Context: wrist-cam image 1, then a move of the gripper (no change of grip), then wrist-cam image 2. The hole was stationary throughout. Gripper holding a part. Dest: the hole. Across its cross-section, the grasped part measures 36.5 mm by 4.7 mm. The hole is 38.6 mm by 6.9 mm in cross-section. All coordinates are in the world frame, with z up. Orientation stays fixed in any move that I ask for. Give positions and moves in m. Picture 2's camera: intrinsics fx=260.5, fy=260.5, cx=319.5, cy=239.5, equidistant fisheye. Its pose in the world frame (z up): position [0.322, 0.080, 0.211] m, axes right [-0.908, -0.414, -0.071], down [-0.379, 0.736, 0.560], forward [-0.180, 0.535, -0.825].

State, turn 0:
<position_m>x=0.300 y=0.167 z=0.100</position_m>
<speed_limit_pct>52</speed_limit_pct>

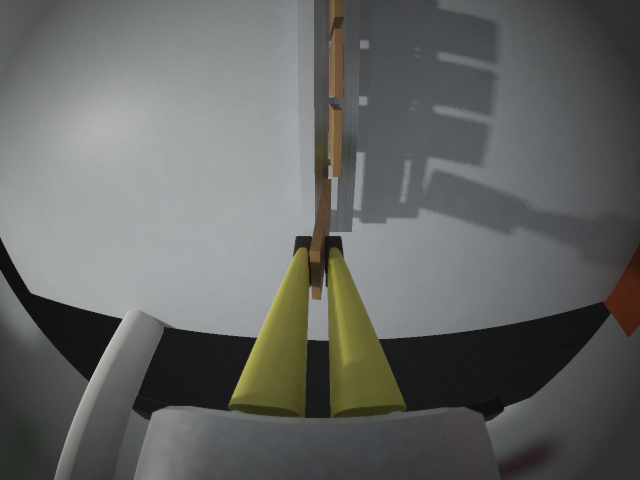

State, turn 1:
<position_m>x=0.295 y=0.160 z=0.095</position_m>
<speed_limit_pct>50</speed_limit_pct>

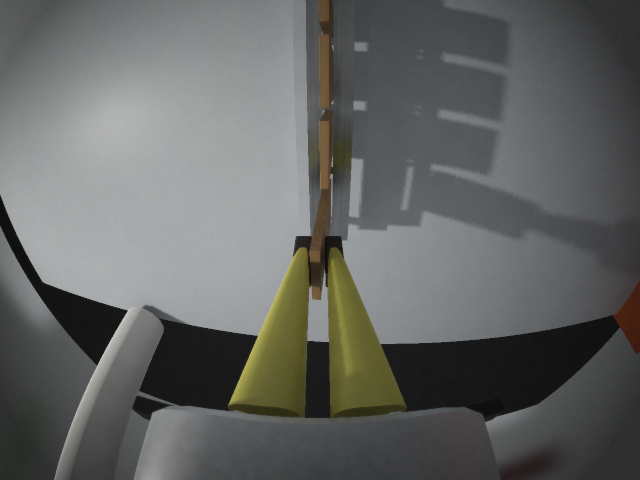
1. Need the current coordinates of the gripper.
x=0.295 y=0.160 z=0.095
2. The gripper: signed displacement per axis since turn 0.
x=-0.005 y=-0.007 z=-0.005
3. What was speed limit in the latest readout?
50%
